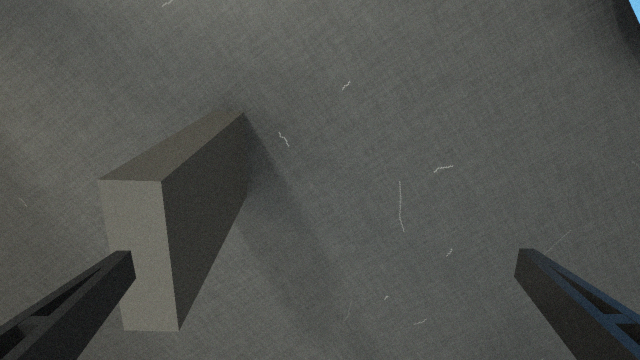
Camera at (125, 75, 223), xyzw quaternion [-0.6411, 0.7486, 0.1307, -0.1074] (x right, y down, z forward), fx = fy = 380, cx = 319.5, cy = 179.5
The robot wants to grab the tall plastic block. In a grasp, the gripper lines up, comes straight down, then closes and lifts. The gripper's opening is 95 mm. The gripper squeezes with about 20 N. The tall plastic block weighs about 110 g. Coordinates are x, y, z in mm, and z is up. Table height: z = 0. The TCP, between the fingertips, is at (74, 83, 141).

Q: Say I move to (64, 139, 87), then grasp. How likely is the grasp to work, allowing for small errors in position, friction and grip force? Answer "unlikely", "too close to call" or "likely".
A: likely
